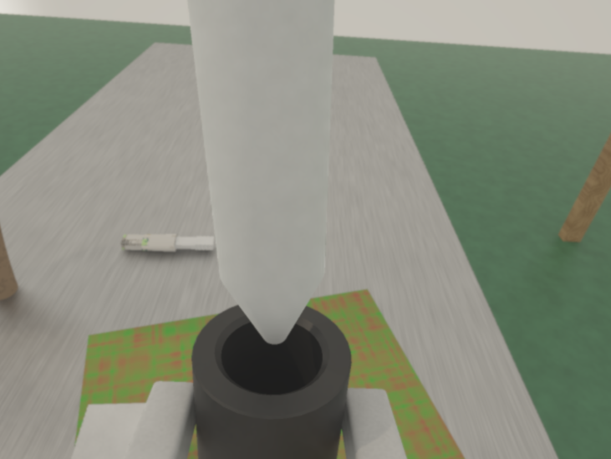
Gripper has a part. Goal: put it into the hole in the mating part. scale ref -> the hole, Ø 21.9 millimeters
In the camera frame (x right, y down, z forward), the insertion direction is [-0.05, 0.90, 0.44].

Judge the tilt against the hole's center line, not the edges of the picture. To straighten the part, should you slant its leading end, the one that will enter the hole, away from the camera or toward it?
toward
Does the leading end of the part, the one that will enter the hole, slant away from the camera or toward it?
away
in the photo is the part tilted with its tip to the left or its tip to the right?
right
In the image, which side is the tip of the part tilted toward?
Right
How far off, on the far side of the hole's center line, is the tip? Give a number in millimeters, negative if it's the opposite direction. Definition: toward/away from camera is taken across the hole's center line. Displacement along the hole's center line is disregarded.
2
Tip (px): (274, 334)
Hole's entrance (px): (272, 348)
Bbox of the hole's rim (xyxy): [221, 314, 323, 389]
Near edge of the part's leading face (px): (274, 344)
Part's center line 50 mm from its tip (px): (266, 110)
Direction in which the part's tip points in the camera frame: [0.01, 0.87, 0.50]
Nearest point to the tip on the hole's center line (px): (272, 342)
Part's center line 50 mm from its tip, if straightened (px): (285, 105)
